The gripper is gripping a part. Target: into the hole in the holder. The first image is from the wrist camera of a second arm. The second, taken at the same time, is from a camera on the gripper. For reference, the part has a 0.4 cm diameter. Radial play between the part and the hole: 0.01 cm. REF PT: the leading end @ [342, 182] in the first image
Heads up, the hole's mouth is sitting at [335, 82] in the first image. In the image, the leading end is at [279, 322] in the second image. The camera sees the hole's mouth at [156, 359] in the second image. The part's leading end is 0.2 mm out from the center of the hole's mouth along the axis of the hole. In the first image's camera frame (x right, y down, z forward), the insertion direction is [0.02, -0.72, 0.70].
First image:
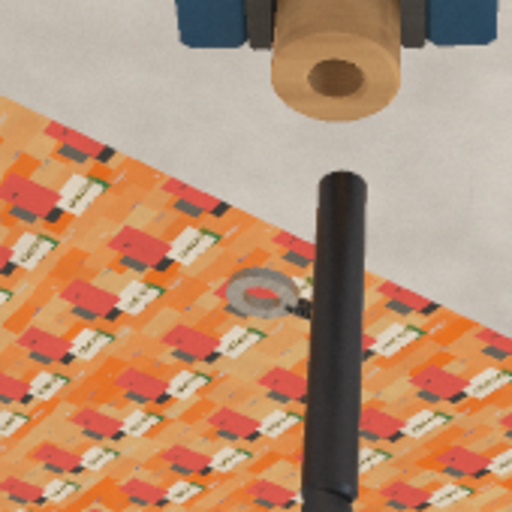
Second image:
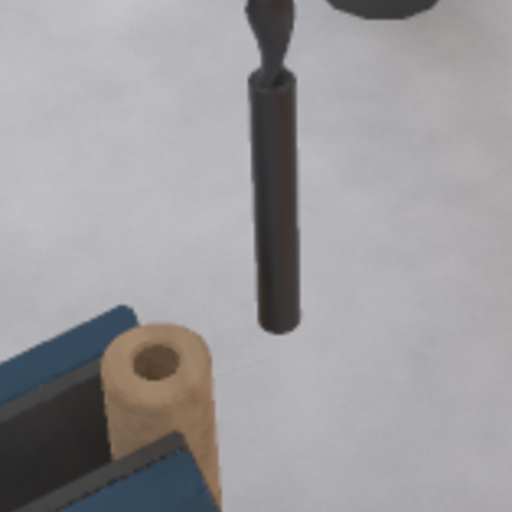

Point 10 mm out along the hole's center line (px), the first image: [330, 184]
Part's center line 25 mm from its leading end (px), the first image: [330, 463]
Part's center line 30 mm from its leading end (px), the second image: [271, 52]
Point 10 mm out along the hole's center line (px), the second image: [147, 276]
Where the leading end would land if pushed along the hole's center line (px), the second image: [279, 323]
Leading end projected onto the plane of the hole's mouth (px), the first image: [342, 180]
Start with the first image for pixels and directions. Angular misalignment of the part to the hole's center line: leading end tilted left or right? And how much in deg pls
0°
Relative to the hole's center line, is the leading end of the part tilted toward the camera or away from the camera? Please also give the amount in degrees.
0°
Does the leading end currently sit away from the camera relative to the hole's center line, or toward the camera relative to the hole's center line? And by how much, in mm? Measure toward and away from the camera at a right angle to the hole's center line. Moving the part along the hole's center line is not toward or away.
Away, 11.9 mm
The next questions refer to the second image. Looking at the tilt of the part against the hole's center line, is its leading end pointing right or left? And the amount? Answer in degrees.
0°
